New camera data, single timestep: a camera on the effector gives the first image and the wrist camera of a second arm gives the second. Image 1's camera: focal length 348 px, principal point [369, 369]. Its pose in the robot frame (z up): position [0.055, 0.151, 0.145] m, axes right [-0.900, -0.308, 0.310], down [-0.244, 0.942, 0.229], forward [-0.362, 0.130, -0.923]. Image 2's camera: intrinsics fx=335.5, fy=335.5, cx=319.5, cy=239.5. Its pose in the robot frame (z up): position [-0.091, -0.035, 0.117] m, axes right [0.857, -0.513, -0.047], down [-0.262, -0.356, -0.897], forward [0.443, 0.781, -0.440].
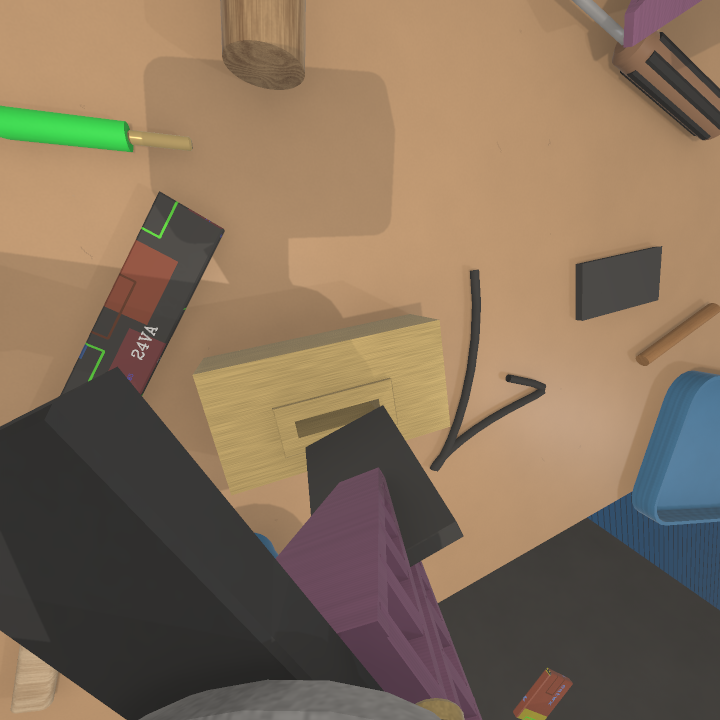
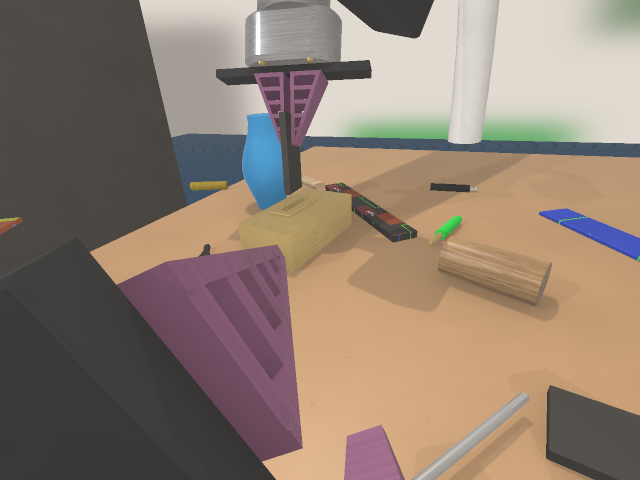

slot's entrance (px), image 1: [339, 418]
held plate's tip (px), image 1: [347, 430]
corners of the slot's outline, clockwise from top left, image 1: [294, 421], [378, 398], [381, 414], [298, 438]
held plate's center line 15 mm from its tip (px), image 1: [355, 454]
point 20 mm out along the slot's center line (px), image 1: [354, 440]
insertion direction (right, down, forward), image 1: [-0.31, -0.23, 0.92]
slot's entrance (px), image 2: [295, 203]
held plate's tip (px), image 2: [293, 190]
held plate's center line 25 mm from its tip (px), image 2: [291, 157]
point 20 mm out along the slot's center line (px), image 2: [293, 178]
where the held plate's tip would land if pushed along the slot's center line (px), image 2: [294, 203]
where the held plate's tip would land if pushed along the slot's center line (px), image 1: [340, 419]
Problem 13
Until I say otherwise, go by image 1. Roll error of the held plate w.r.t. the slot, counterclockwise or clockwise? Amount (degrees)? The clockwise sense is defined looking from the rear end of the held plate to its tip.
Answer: 17° counterclockwise
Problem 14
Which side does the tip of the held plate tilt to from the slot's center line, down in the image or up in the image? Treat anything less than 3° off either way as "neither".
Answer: up
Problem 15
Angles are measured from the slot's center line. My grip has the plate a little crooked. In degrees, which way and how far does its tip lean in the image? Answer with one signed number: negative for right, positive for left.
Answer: -6°
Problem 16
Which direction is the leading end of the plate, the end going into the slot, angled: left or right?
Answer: right
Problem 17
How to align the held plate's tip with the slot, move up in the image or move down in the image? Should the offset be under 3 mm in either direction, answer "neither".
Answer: neither
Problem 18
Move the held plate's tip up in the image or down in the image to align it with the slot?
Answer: up
